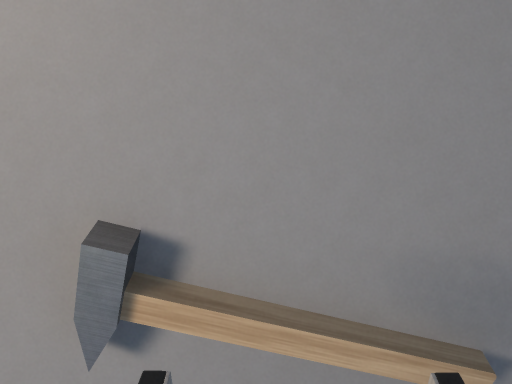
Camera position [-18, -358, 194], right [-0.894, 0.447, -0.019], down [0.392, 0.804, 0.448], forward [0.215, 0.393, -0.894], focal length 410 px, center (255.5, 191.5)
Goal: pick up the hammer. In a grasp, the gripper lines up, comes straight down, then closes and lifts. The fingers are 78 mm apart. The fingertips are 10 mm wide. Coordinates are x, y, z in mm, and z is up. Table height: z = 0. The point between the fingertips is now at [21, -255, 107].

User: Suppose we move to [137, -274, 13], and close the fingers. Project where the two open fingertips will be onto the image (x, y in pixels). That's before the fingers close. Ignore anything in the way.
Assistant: [10, 277] and [149, 277]

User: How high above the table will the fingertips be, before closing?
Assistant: 13 mm

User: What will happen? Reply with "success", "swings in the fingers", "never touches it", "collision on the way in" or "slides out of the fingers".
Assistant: success
